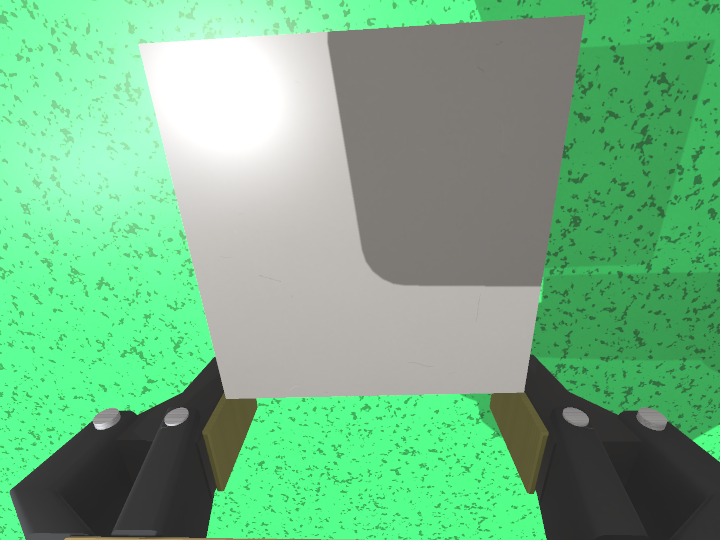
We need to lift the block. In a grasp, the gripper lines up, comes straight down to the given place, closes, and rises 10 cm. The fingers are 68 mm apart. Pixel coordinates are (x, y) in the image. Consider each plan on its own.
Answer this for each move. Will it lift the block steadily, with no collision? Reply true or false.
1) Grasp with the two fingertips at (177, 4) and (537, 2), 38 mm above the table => false
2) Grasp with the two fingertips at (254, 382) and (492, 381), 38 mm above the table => false
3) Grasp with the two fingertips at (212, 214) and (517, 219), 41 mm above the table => true
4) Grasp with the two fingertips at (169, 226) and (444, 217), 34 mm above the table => false
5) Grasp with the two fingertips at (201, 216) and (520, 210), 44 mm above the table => true
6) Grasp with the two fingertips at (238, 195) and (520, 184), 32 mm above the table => true
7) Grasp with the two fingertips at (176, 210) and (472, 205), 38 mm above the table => false
